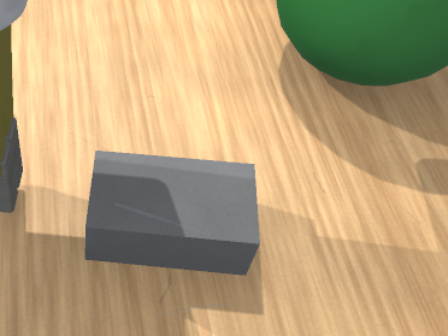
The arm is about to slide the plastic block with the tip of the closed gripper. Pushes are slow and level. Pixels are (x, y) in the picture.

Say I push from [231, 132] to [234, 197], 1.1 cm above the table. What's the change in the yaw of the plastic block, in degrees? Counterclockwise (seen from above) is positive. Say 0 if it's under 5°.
-27
